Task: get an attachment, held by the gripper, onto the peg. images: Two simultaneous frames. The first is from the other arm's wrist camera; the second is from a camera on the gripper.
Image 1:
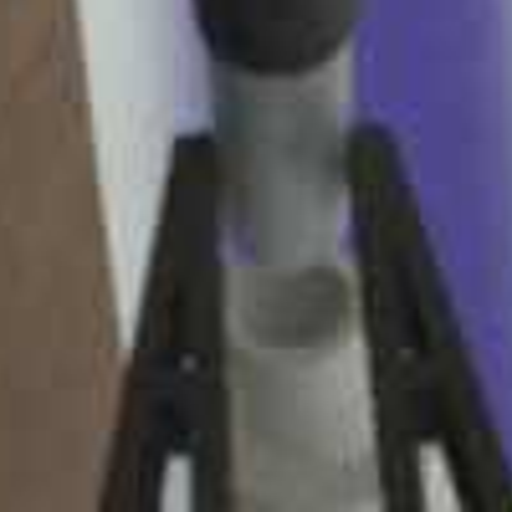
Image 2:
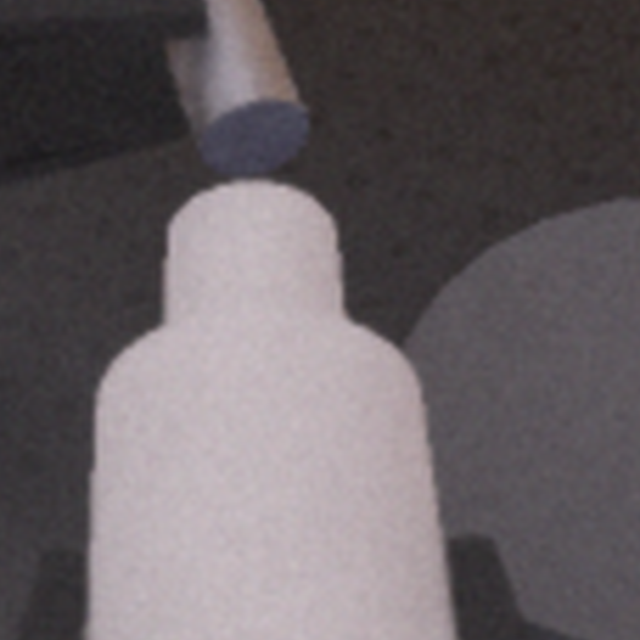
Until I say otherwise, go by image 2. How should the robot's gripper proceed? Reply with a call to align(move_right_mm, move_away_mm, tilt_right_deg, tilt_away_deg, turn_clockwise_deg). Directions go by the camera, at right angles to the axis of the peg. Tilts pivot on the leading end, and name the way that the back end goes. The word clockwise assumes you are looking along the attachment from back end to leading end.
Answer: align(3.8, 0.8, 12, 10, 0)
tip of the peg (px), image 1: (285, 219)
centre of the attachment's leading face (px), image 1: (292, 301)
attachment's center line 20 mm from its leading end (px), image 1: (322, 399)
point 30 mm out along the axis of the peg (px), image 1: (291, 325)
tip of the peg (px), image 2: (255, 138)
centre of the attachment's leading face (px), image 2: (252, 240)
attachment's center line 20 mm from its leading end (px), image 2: (259, 402)
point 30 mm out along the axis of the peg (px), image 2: (349, 377)
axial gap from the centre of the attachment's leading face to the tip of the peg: 12.5 mm
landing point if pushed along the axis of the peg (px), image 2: (217, 146)
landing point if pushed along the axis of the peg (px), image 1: (289, 255)

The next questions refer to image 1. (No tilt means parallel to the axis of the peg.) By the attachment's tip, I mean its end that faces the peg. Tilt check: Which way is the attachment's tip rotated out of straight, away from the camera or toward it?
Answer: The tip is rotated 14° away from the camera.

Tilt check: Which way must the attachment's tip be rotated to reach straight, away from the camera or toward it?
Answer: The tip must be rotated 14° toward the camera.
